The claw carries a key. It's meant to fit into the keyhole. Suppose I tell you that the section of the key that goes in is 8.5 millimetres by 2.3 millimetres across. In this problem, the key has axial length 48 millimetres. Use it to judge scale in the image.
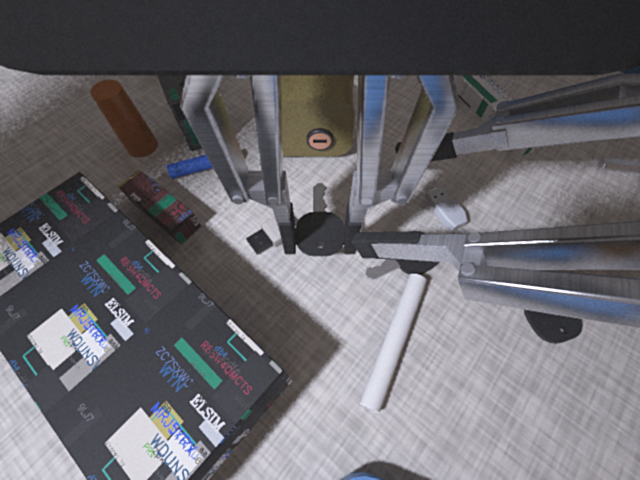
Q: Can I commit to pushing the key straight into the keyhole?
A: Yes. It's lined up and straight, so guide it straight in.
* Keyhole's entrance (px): [320, 141]
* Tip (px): [319, 184]
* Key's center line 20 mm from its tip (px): [319, 211]
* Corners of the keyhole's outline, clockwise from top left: [313, 139], [326, 139], [326, 142], [313, 142]
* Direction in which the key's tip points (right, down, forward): [0.00, -0.88, 0.47]
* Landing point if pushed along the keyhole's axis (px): [320, 141]
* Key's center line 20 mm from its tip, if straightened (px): [319, 211]
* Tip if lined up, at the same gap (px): [319, 184]
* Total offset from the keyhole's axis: 0.01 cm
